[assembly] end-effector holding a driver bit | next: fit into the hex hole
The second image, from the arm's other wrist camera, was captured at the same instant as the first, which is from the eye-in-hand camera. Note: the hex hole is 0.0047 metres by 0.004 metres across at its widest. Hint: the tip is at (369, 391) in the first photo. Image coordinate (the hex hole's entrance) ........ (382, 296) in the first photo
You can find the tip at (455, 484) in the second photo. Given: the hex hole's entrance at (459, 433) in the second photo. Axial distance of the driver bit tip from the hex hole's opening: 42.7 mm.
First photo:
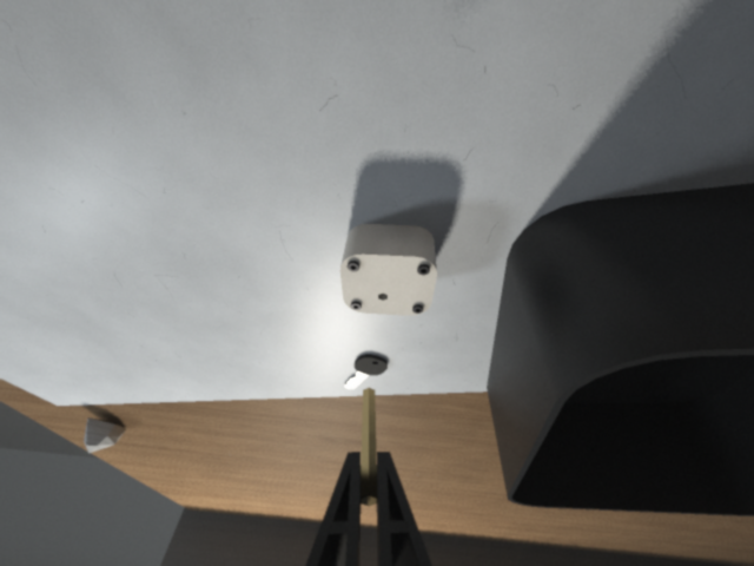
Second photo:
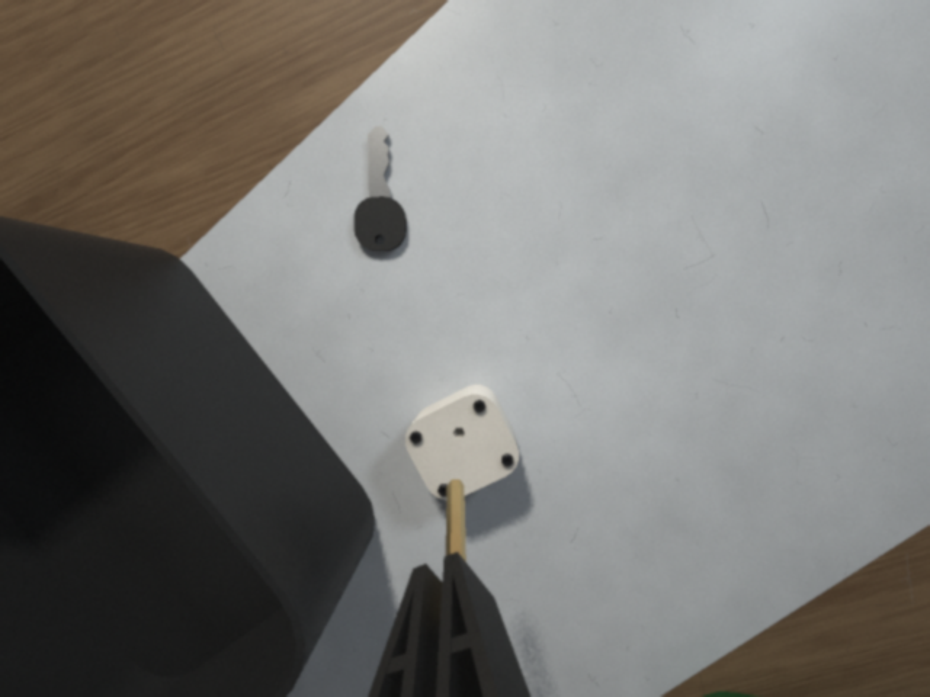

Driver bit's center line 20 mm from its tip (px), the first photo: (368, 448)
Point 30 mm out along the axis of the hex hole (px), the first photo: (378, 359)
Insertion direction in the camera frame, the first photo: [0.07, -0.71, 0.70]
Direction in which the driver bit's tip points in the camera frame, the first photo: [-0.02, -0.44, 0.90]
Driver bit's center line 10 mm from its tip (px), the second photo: (455, 515)
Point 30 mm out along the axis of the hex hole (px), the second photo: (450, 464)
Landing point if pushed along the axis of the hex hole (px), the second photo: (465, 434)
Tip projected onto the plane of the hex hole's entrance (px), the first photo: (377, 294)
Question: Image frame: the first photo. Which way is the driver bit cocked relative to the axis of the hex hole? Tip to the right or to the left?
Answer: Left
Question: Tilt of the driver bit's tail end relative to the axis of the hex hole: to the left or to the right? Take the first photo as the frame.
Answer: Right
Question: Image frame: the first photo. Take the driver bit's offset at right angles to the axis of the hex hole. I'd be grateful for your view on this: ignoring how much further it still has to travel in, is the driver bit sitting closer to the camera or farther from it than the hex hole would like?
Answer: closer
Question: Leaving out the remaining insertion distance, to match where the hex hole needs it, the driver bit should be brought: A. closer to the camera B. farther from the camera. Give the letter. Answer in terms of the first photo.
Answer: B
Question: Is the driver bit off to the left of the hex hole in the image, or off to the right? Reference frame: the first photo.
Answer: It's off to the left.
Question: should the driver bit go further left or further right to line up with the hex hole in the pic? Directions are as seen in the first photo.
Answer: further right
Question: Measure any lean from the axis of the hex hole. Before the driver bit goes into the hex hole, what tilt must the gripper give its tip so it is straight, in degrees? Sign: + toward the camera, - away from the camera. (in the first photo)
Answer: +20.1°
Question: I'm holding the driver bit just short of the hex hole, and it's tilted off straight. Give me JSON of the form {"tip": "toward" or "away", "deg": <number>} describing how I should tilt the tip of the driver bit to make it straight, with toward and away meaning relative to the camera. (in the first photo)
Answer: {"tip": "toward", "deg": 20.1}
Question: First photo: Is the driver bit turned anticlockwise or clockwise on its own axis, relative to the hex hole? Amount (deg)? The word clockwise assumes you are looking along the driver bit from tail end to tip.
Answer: Unclear from this view: probably between 5.0° clockwise and 25.0° anticlockwise. A closer look or another angle would help.
